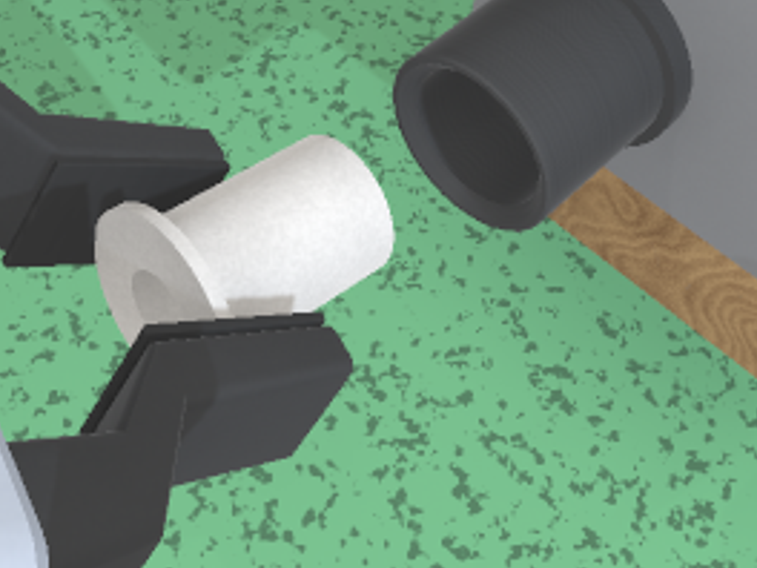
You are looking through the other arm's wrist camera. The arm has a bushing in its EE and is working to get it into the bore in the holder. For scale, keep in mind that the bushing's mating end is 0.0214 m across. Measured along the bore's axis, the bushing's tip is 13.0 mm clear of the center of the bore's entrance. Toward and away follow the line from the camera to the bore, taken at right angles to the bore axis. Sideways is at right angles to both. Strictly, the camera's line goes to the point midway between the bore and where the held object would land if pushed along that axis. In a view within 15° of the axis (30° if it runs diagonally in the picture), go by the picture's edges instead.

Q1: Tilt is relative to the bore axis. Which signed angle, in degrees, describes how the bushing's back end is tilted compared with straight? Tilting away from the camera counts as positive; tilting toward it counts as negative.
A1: -6°
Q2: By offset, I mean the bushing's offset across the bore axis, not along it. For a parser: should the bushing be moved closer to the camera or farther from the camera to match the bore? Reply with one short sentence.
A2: It should be moved closer to the camera.
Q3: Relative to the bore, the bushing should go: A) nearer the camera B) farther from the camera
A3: A
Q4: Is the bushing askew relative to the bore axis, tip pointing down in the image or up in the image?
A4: Down
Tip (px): (340, 203)
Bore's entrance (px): (466, 145)
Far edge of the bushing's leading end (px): (310, 227)
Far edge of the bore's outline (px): (434, 170)
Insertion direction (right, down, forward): [0.70, -0.48, 0.52]
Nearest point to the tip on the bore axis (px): (401, 198)
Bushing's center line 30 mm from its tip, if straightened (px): (179, 329)
